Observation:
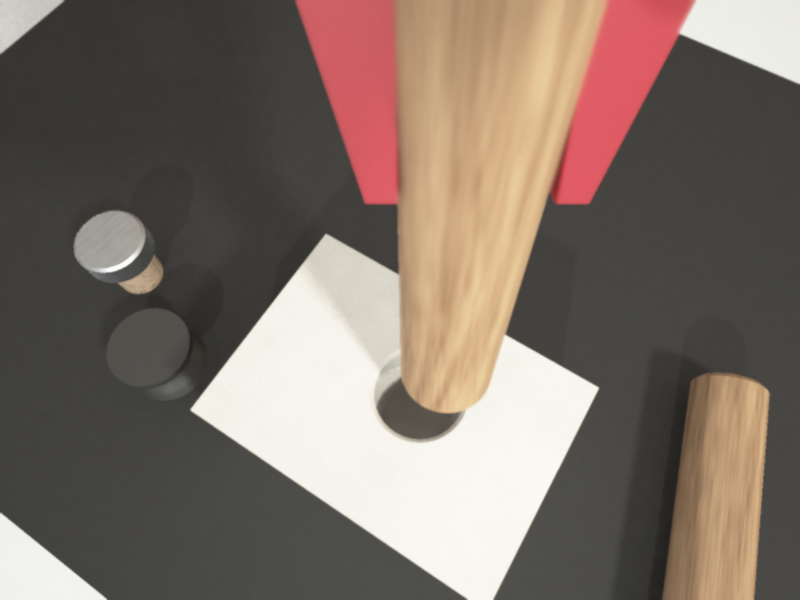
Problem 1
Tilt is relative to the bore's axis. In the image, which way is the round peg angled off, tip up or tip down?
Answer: Tip down
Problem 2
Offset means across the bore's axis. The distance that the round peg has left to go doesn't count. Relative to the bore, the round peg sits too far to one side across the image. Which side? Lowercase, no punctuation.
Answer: right
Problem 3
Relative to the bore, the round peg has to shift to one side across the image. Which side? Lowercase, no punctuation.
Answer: left
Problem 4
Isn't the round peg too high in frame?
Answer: Yes
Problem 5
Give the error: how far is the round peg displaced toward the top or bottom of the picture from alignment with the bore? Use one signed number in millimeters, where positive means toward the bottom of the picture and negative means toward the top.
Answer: -3.3 mm
